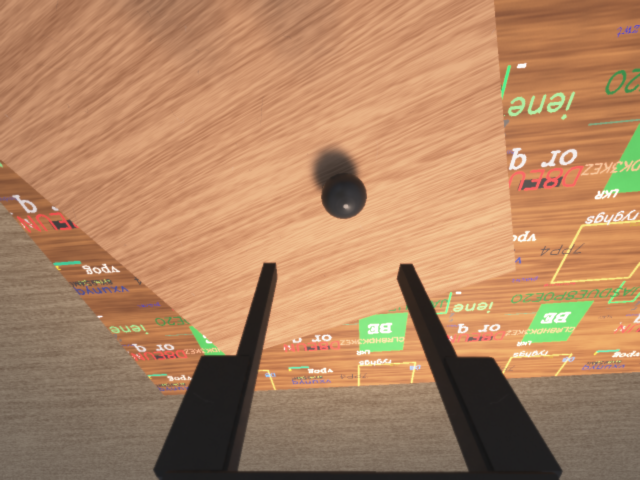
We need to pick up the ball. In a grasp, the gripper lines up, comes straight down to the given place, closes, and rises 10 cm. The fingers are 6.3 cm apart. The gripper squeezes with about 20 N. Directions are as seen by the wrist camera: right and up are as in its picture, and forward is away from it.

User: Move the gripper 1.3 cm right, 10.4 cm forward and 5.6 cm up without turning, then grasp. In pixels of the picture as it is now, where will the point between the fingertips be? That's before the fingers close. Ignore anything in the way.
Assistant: (343, 196)

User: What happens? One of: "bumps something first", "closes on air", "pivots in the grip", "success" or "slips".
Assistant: success
